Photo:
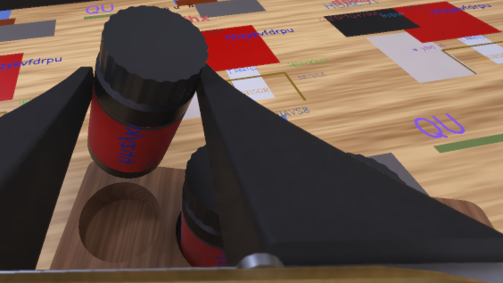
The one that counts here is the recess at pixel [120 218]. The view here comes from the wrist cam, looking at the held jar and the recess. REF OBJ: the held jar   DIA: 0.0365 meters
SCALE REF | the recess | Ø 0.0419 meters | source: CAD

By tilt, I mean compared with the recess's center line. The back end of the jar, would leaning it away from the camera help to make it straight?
Yes

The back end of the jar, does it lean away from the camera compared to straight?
No

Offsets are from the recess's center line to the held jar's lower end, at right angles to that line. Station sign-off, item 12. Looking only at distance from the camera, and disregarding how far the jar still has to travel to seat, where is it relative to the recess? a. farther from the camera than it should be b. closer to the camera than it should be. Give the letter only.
a

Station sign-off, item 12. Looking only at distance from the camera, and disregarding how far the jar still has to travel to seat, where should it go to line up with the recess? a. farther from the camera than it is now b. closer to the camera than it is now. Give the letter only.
b

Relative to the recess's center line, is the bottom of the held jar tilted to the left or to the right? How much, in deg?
12 degrees left

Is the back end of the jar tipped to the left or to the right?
right

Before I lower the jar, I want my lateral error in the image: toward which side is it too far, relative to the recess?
The right.

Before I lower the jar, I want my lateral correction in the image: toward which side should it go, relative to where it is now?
The left.
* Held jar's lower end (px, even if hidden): (126, 143)
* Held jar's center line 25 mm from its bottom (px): (135, 113)
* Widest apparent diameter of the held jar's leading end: 69 px
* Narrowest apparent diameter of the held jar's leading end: 61 px
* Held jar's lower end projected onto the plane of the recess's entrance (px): (133, 188)
